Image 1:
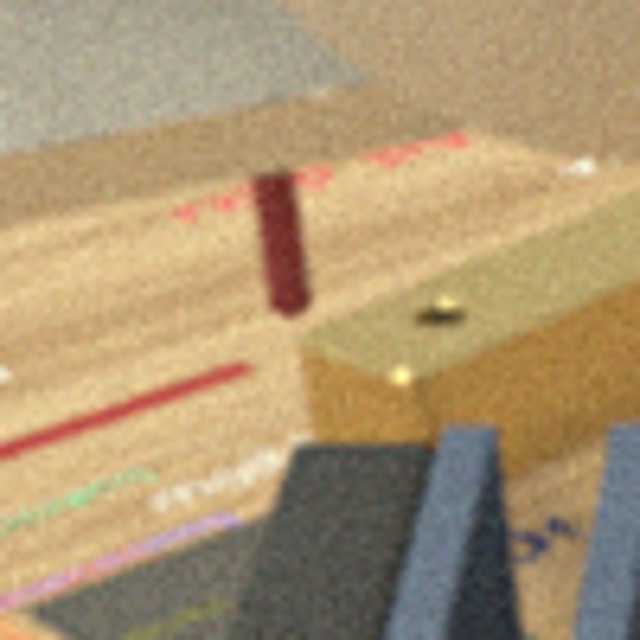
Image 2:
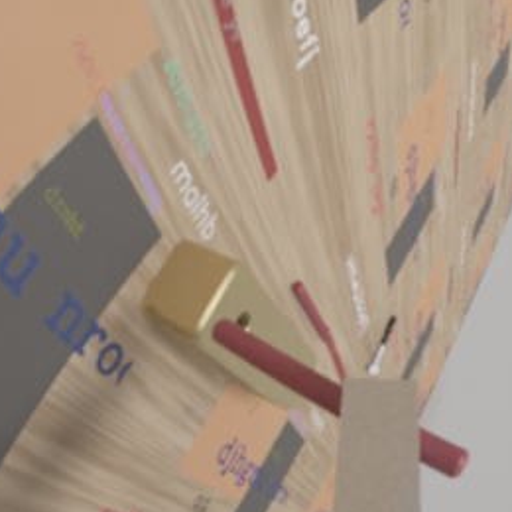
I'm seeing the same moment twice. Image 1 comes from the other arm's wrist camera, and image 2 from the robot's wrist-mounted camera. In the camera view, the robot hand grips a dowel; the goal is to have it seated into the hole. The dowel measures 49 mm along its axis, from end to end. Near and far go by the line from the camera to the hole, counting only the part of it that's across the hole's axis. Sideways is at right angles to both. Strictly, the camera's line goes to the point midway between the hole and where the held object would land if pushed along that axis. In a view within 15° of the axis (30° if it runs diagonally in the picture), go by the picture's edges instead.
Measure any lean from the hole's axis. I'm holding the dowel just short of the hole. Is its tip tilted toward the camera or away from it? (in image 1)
Away from the camera.
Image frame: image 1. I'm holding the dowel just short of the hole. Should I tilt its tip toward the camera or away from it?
Toward the camera.
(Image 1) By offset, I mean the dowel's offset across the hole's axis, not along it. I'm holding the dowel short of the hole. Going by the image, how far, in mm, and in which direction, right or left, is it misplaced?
16.1 mm, left
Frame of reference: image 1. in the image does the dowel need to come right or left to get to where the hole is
right
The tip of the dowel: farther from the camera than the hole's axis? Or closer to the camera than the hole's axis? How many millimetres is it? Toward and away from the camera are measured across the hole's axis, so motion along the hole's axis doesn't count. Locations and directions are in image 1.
22.5 mm closer
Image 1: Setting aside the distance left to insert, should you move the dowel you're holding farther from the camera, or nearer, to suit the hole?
Farther
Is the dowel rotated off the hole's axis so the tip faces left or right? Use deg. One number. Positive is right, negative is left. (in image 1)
-1
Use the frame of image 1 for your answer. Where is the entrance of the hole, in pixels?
(439, 315)
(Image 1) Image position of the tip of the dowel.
(291, 311)
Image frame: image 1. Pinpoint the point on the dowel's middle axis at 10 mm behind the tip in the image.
(280, 228)
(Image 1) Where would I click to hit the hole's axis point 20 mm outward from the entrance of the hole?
(419, 154)
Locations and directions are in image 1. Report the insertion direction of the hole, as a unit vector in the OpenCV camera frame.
[0.02, 0.88, 0.48]
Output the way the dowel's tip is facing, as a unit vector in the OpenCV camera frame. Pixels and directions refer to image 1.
[-0.02, 0.82, 0.57]
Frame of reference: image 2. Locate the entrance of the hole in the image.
(242, 324)
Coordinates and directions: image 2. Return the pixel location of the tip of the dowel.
(218, 328)
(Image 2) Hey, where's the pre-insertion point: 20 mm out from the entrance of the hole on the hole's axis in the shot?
(313, 357)
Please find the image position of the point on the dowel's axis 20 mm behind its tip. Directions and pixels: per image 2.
(304, 381)
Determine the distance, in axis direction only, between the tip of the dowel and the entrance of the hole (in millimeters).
11.6
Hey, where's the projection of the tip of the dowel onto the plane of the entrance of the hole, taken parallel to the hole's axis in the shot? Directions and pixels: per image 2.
(173, 304)
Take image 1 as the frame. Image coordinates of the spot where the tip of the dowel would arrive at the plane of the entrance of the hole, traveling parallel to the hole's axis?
(306, 409)
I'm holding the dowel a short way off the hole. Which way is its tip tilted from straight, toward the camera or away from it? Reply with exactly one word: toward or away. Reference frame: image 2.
away
